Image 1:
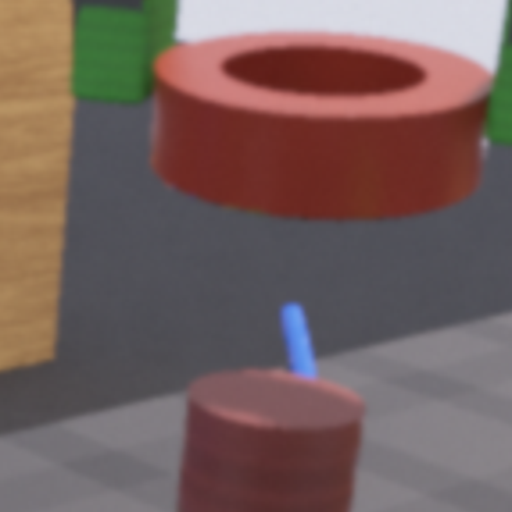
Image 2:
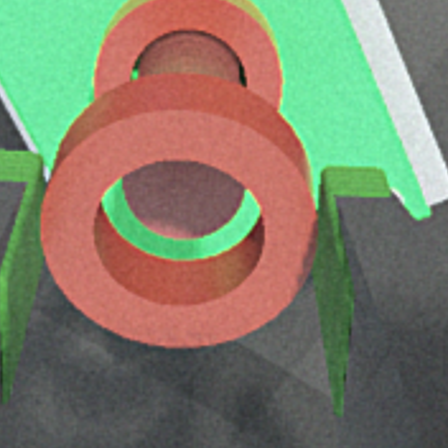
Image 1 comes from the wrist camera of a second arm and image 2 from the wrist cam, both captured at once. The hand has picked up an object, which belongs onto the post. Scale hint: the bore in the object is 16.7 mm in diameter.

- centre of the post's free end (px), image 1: (276, 398)
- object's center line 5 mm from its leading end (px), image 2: (180, 216)
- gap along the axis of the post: 18.2 mm
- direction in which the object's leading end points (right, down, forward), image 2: [0.02, -0.52, 0.85]
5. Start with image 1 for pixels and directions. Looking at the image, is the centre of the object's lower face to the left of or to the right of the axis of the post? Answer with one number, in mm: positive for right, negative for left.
0.6
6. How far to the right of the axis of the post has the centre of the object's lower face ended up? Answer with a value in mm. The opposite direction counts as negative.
0.6
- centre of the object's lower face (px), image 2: (182, 191)
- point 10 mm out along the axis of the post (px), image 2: (183, 220)
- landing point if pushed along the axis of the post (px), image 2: (184, 127)
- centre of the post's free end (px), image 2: (184, 183)
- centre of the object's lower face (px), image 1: (313, 169)
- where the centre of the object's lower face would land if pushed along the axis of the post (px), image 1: (287, 374)
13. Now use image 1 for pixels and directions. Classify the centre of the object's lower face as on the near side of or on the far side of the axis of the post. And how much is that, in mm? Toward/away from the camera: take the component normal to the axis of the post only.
far side, 7.0 mm
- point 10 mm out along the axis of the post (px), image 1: (290, 283)
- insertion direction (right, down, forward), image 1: [-0.04, 0.93, 0.36]
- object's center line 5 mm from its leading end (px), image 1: (318, 110)
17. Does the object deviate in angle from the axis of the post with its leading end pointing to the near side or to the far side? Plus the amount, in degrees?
far side, 6 degrees
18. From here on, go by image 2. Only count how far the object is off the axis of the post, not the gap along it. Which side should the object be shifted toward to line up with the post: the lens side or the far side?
the far side
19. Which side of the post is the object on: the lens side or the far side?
the lens side
